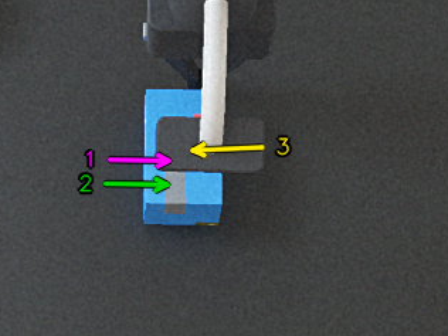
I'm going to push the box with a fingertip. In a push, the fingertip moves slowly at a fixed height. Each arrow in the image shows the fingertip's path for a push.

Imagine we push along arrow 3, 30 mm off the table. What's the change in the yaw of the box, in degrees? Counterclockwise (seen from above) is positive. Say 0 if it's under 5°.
0
